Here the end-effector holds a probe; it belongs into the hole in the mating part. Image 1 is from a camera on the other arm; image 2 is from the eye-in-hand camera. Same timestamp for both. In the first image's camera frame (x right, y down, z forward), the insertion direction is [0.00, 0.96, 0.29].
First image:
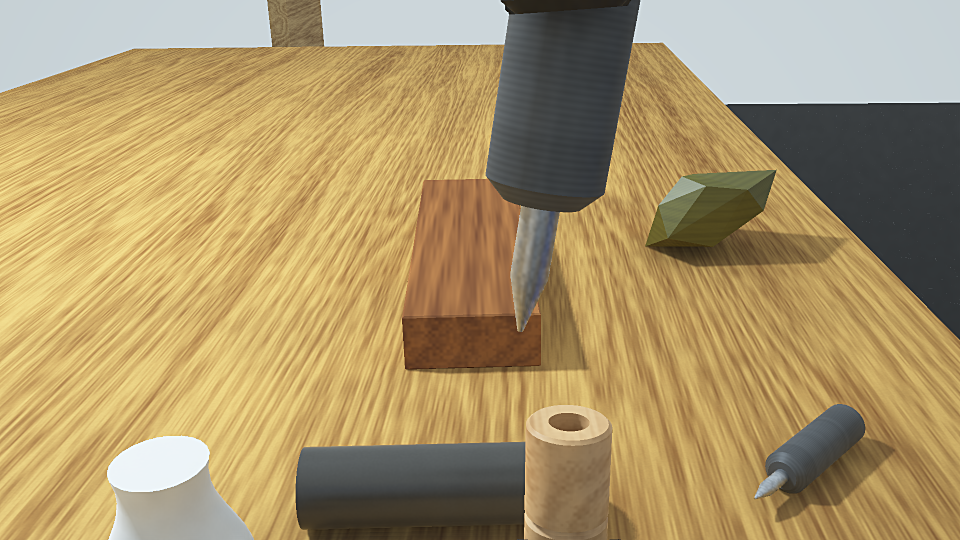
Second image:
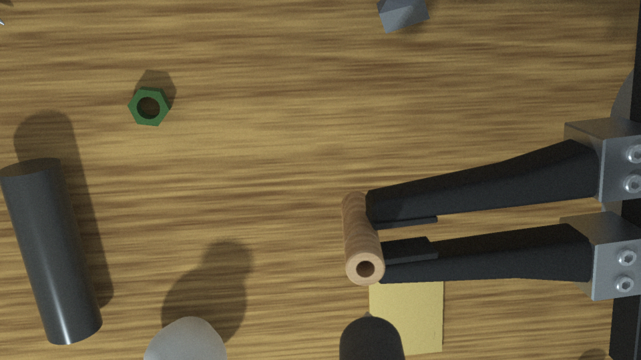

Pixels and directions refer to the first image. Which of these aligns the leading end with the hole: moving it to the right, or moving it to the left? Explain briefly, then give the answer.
Leading end at [520, 330], hole at [569, 421]
Gap along the axis ≈ 10.4 mm
Pushed straight in, it lands at [519, 419]
Its miss has a component of 50.0 px to the left
Scale that way ≈ 9.12 px/mm
Offset = 50.0 / 9.12 = 5.5 mm
Answer: Right

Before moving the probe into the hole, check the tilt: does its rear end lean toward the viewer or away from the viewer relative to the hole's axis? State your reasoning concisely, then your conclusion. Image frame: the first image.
If it were straight, the probe would be seen about 70° from end-on
It's seen about 71° from end-on
Its rear end leans 71 - 70 = 1° away from the viewer, so its leading end points toward the viewer
Answer: Away

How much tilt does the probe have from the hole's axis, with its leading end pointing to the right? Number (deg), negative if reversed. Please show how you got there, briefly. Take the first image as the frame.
Leading end at [520, 330]
30 mm back along its center line: [568, 42]
If it were straight, that would be at [523, 39]
The difference has a component of 44.3 px to the right
At about 10.32 px/mm, that's 44.3 / 10.32 = 4.3 mm
Its rear end leans asin(4.3 / 30) = 8° that way, so its leading end points to the left
Answer: -8
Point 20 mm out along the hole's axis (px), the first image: [574, 245]
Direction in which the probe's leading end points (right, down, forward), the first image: [-0.14, 0.95, 0.27]
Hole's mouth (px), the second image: [365, 269]
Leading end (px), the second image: [367, 312]
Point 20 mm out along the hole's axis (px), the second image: [371, 314]
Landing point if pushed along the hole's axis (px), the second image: [364, 289]
